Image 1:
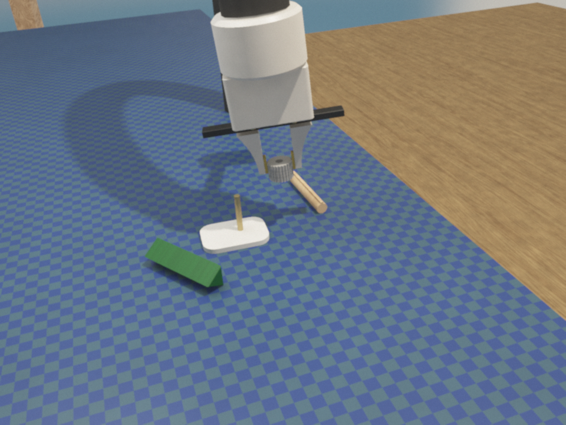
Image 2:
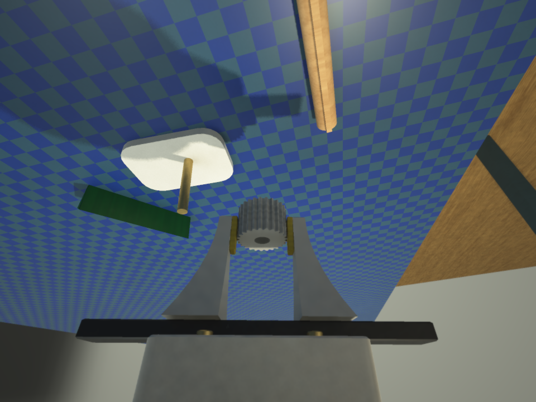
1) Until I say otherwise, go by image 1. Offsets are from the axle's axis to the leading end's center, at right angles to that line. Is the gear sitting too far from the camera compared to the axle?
Yes
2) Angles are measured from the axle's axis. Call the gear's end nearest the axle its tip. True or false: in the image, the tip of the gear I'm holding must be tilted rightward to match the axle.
False
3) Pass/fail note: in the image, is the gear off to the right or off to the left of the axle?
Off to the right
